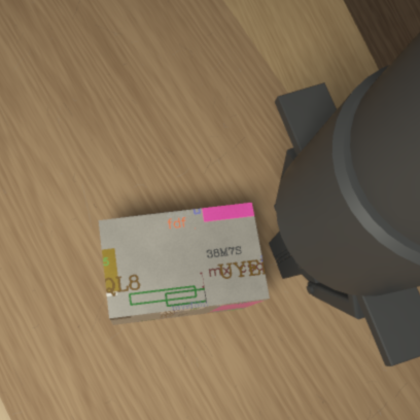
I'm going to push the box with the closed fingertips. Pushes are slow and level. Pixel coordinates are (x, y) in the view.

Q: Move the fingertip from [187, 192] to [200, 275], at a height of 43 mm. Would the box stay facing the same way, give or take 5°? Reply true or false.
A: false
